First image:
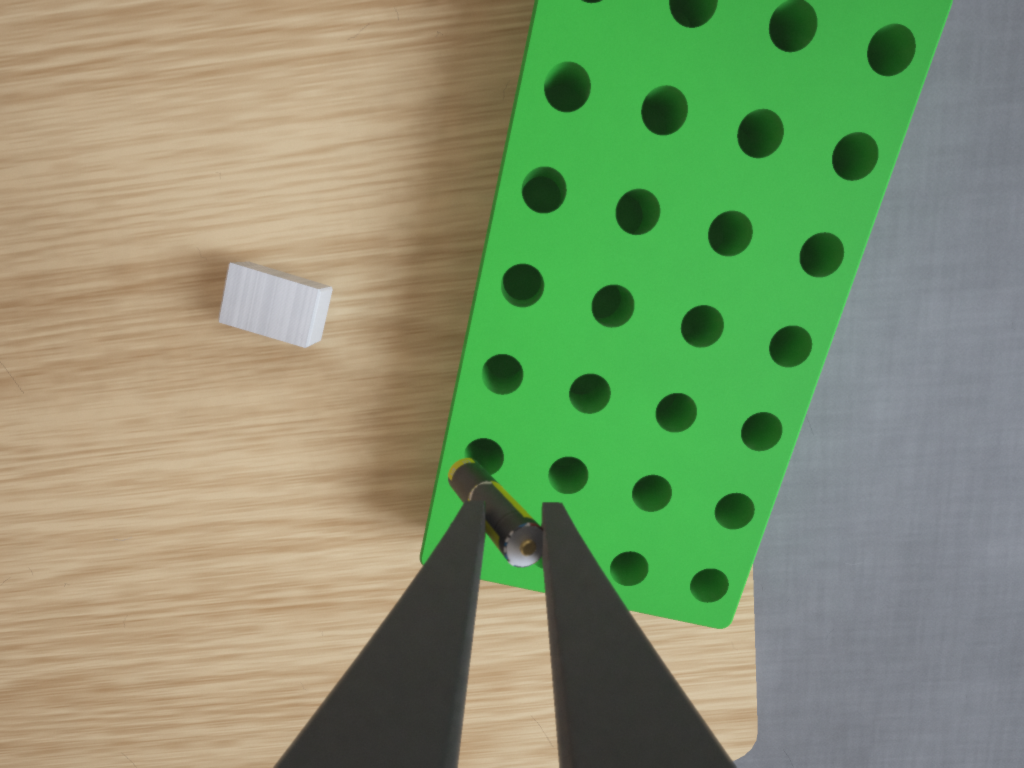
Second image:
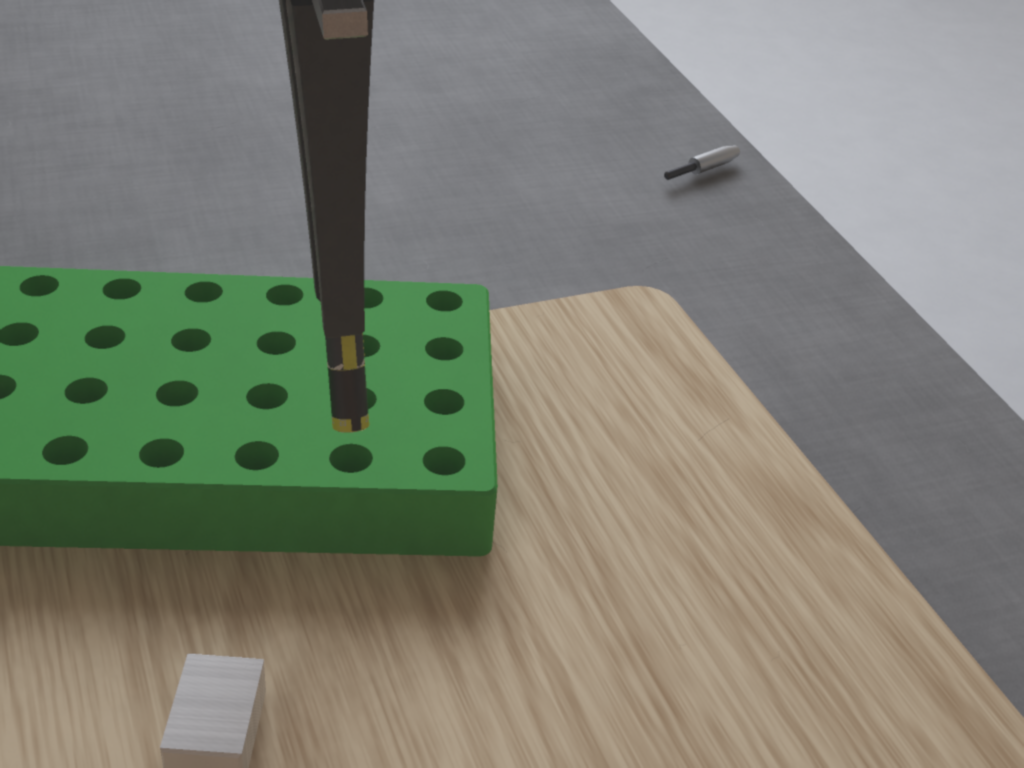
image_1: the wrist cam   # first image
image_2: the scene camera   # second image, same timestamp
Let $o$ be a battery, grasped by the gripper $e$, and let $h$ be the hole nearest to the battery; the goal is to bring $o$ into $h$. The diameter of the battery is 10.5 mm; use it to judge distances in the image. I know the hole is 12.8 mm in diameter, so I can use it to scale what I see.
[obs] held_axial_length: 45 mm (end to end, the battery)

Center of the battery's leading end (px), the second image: (351, 427)
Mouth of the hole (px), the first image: (483, 457)

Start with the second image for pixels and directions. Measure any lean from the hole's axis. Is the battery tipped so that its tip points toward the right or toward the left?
Its tip points toward the right.

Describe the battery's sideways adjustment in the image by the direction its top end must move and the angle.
Right, 4°
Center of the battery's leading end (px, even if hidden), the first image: (464, 474)
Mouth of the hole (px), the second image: (351, 458)
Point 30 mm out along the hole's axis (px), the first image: (477, 498)
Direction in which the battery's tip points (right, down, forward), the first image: [-0.38, -0.20, 0.90]

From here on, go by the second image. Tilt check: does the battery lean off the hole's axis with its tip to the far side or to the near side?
Near side

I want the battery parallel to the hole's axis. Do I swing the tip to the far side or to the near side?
Far side
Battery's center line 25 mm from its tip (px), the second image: (344, 342)
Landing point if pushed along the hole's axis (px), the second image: (351, 468)
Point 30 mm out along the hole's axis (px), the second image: (350, 378)
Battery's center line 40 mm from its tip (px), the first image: (519, 538)
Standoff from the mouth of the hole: 16 mm

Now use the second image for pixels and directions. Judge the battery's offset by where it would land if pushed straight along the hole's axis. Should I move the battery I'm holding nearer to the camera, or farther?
I should move it farther.
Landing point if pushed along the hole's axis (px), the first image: (469, 455)

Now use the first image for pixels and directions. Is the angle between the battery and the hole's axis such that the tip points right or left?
Left

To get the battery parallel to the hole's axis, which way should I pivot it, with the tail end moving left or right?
Left
